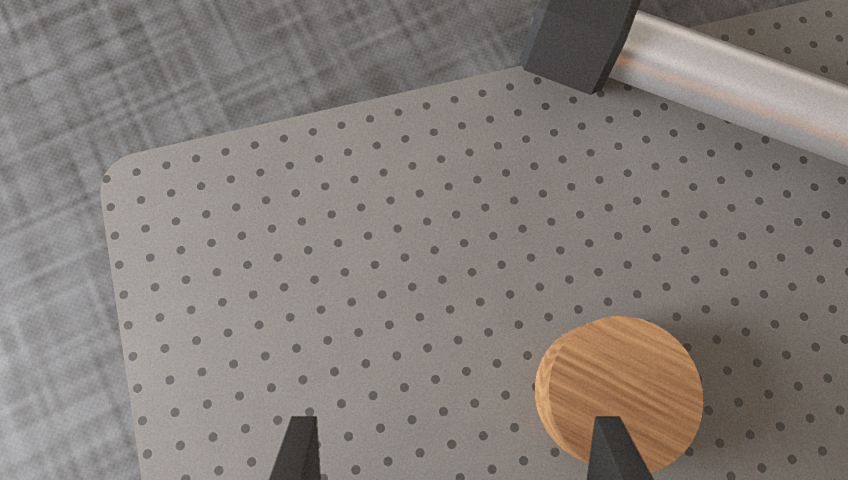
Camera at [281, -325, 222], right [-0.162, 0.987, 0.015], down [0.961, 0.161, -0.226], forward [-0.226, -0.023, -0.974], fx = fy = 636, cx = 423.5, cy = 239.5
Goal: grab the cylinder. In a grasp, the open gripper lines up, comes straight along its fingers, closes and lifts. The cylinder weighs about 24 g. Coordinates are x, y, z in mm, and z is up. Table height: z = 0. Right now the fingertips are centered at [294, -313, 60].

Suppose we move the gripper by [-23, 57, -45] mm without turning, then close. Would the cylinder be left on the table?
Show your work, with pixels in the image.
Open fingertips: [531, 393] and [737, 393]
Their height above the table: 14 mm
Way in: clear.
The fingers overlap it by 18 mm from their tips.
Width at the pads: 46 mm
Once gripped, the pads press on it head-on.
Weight: about 24 g
Center of mass: [614, 393]
The pads can hold that.
Answer: No.

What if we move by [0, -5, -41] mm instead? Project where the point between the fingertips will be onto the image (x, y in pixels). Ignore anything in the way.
[432, 435]
